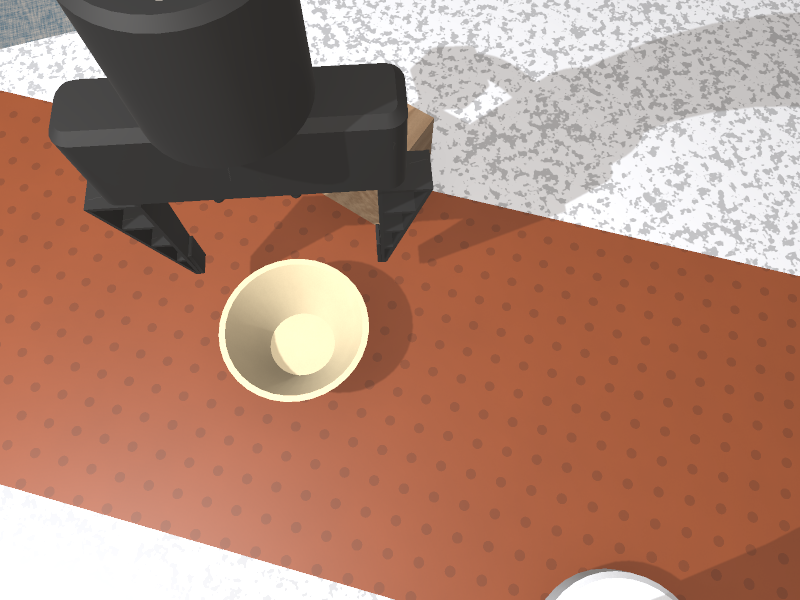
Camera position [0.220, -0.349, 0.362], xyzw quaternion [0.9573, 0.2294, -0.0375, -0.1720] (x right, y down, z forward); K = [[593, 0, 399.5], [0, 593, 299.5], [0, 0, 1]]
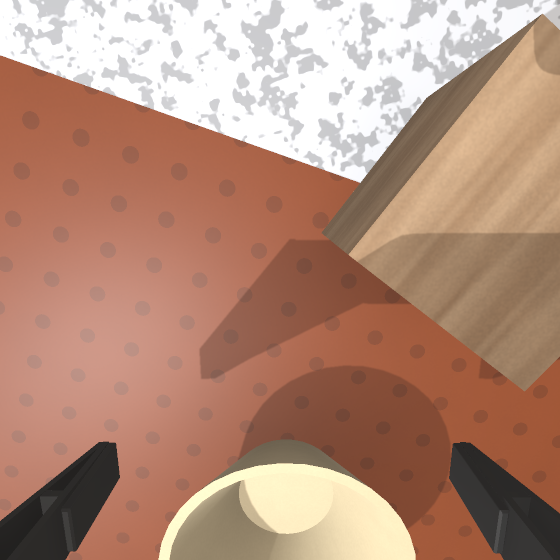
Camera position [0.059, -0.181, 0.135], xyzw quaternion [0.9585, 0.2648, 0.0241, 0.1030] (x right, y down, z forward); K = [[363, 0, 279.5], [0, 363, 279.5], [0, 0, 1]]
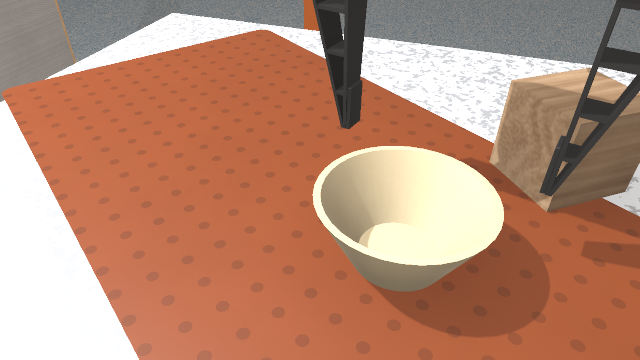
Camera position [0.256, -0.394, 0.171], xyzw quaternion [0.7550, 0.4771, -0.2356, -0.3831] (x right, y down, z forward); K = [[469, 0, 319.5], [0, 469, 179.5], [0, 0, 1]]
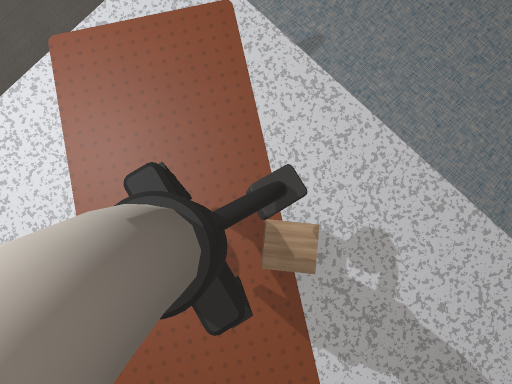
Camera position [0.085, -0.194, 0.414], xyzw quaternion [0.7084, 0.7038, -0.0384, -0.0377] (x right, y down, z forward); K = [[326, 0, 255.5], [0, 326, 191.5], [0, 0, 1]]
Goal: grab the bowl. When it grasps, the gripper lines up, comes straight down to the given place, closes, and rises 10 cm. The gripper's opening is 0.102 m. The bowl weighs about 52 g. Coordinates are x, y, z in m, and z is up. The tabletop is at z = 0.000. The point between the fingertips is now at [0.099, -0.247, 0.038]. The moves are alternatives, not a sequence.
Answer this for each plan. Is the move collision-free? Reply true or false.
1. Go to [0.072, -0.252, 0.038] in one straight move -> true
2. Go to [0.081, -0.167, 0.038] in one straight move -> false
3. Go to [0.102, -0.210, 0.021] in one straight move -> true
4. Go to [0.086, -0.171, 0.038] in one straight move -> false
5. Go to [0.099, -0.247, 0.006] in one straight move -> true
